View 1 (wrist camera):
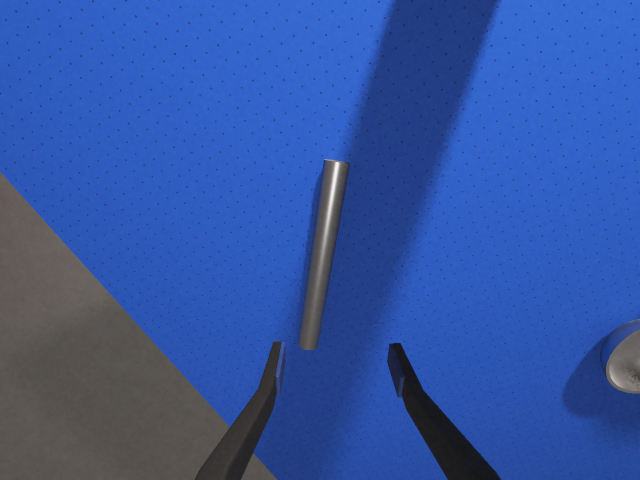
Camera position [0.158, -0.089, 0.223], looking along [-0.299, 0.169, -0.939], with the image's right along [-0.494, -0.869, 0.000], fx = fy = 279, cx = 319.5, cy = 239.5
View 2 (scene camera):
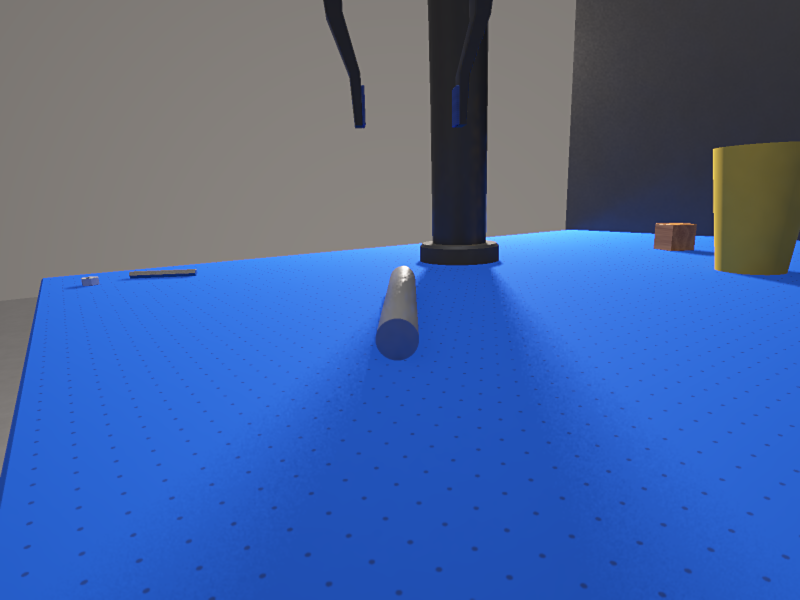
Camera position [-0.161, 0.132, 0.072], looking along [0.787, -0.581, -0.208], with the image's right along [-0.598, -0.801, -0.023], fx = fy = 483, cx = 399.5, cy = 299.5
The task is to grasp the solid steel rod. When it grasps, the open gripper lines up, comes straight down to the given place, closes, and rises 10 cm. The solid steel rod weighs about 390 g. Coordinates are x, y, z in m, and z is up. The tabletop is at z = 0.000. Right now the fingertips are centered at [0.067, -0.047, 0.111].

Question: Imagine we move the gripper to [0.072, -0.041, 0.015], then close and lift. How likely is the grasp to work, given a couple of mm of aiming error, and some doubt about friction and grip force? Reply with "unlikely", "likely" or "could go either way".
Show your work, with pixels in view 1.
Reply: Open fingertips: [290, 265] and [352, 265]
Their height above the table: 0.015 m
Way in: clear.
The fingers overlap it by 0.005 m from their tips.
They meet a corner or a slope.
That's too steep for friction to hold.
Answer: unlikely

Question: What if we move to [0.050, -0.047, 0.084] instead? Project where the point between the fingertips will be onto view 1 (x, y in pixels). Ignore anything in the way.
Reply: [347, 338]

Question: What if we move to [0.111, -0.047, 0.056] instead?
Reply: [298, 240]

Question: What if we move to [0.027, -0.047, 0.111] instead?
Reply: [372, 403]

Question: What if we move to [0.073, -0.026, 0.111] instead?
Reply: [294, 360]
